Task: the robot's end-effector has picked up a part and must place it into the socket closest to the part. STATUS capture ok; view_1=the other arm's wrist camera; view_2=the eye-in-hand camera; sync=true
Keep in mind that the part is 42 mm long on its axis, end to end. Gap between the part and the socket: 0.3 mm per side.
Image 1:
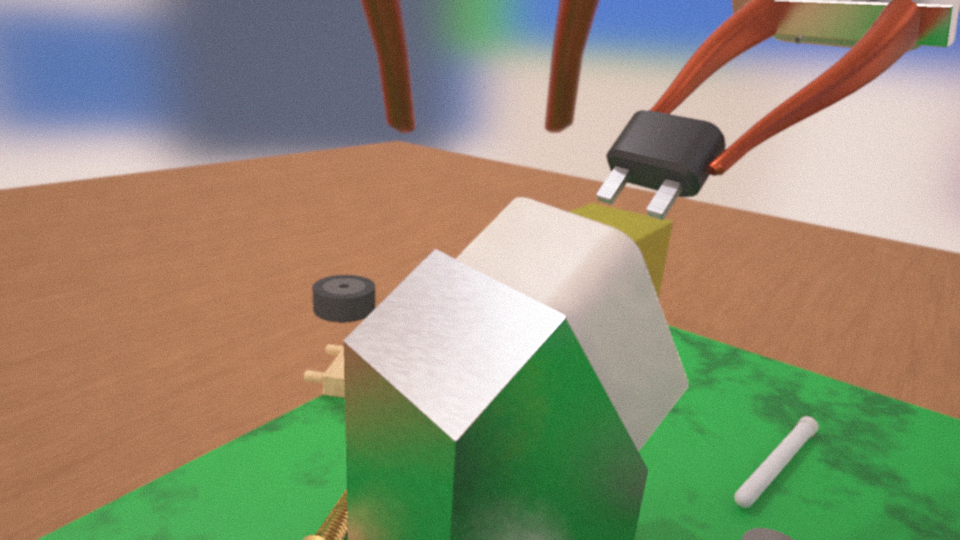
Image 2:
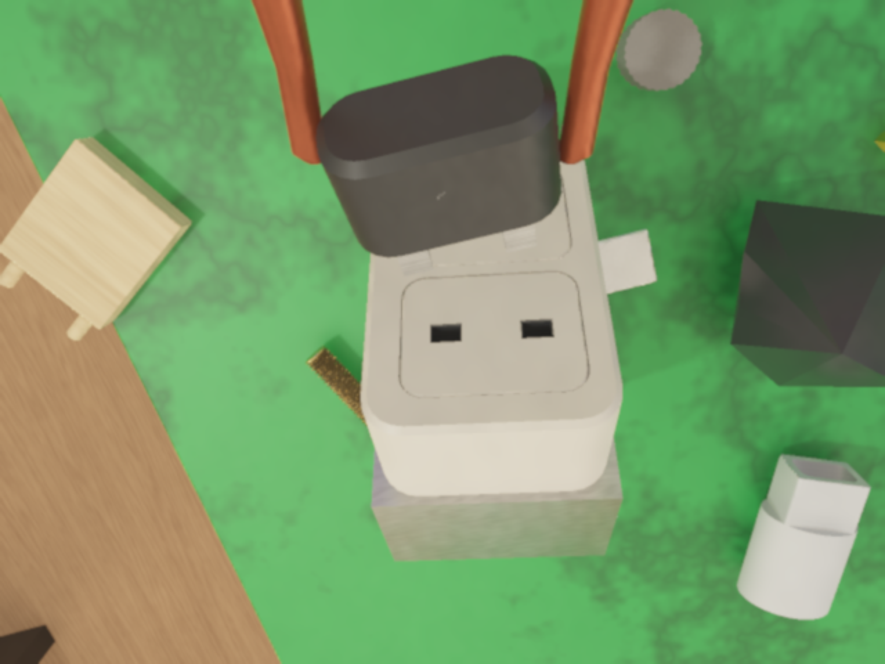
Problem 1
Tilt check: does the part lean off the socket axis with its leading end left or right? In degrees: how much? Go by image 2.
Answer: right, 6 degrees
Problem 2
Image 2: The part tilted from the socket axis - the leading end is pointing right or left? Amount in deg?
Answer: right, 6 degrees
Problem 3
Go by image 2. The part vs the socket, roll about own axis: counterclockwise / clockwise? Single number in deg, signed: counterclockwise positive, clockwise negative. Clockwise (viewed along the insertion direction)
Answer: 8
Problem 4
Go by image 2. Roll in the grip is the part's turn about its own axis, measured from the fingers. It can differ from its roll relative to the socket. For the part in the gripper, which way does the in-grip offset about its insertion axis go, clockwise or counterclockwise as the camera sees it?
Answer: counterclockwise
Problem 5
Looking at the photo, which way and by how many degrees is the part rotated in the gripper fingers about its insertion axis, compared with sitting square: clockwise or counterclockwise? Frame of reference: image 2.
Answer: counterclockwise, 9°
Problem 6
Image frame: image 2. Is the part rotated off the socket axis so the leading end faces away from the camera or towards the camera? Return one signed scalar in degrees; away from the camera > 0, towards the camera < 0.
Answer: 6
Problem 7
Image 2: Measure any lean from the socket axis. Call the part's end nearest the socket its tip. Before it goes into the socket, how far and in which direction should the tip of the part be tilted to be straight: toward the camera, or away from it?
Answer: 6° toward the camera
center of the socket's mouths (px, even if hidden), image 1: (591, 260)
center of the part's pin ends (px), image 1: (628, 207)
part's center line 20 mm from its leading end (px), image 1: (653, 169)
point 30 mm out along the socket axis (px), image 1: (639, 206)
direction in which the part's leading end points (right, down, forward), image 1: [-0.56, 0.78, -0.27]
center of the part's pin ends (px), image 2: (468, 255)
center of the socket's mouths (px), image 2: (491, 330)
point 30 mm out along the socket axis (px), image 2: (487, 248)
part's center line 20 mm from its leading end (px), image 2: (453, 194)
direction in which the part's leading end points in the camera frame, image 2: [0.18, 0.48, 0.86]
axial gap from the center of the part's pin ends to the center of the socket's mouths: 2.79 cm
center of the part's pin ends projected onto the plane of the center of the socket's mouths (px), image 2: (474, 330)
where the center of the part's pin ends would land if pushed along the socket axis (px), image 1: (583, 257)
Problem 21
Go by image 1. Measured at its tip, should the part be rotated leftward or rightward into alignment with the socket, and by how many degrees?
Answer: Leftward, 8°
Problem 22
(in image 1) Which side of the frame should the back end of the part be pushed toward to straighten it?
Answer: Right
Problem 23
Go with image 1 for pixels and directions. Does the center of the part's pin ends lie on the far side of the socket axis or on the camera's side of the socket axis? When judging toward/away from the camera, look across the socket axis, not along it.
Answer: far side
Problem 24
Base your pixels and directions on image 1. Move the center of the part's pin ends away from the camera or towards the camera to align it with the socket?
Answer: towards
